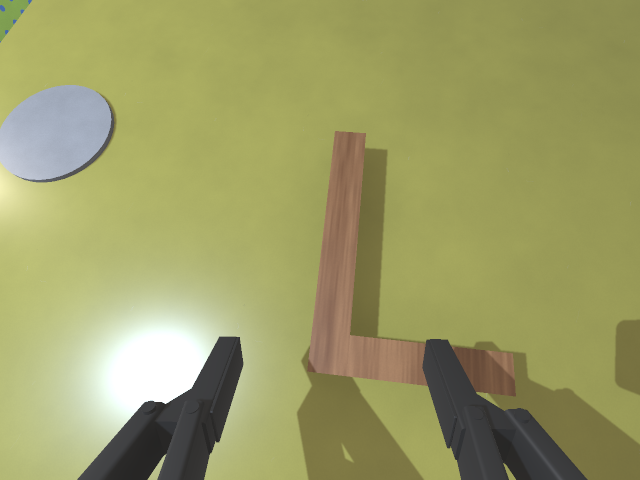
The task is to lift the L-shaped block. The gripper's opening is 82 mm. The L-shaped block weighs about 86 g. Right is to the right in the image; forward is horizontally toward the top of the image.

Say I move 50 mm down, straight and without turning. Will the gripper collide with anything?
Yes
